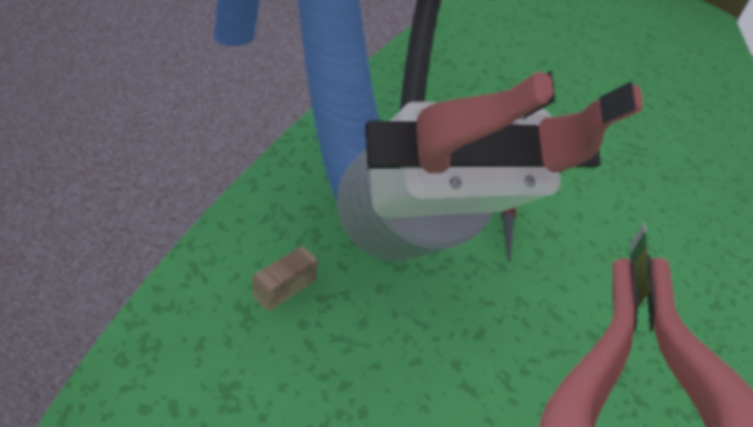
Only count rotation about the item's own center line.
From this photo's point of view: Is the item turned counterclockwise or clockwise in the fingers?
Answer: clockwise

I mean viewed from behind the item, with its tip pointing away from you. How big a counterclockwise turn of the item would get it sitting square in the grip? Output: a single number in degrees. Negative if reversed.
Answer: +24

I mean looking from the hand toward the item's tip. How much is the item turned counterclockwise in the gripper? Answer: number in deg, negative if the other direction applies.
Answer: -24
